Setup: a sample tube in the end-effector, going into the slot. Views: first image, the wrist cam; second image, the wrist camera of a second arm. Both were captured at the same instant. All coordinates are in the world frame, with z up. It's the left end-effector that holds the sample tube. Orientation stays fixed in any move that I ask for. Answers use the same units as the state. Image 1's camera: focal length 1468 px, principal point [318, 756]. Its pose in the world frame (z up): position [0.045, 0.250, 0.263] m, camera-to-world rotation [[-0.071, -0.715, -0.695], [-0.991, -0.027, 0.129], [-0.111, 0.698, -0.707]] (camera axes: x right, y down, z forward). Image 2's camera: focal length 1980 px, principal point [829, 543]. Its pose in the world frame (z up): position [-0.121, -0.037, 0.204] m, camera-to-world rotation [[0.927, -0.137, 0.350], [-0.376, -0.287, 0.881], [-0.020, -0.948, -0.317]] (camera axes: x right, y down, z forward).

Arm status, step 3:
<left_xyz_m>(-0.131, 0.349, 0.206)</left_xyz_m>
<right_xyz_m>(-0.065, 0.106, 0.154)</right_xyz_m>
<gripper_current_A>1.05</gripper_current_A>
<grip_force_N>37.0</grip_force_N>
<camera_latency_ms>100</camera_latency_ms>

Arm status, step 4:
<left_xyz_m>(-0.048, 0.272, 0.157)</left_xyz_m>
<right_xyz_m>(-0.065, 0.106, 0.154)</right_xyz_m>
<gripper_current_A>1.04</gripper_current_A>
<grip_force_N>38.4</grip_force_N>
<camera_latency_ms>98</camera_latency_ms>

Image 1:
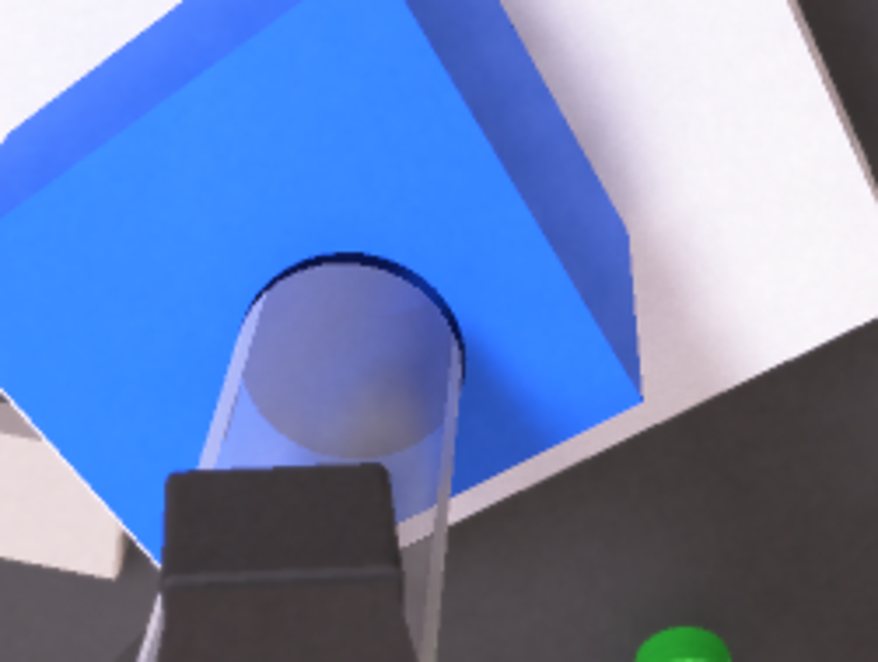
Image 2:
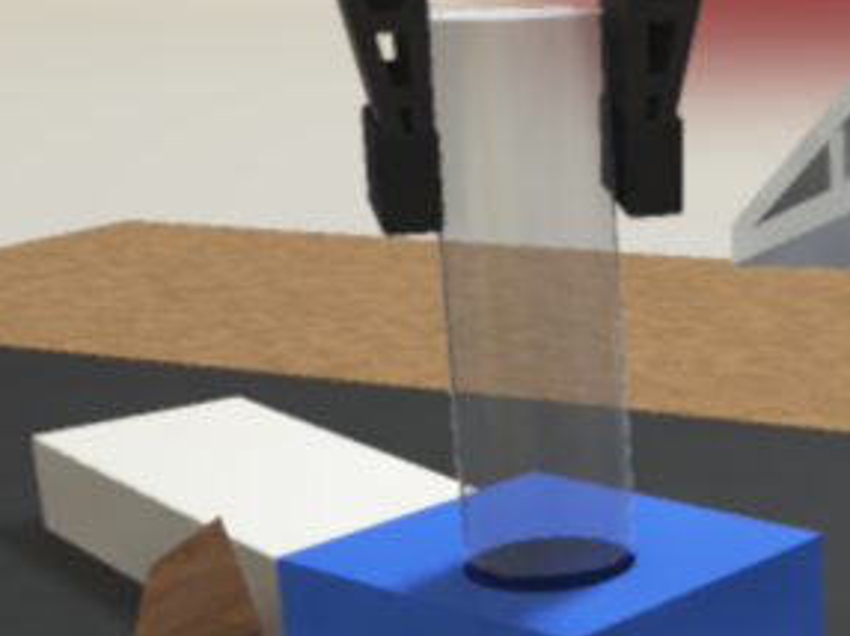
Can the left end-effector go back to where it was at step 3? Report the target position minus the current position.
(-0.083, 0.077, 0.049)
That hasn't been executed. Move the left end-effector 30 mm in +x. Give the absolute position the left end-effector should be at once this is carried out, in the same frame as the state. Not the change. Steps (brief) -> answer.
Now at (-0.048, 0.272, 0.157)
Move by (0.030, 0.000, 0.000)
x: -0.048 + 0.030 = -0.018
y: 0.272 + 0.000 = 0.272
z: 0.157 + 0.000 = 0.157
Answer: (-0.018, 0.272, 0.157)
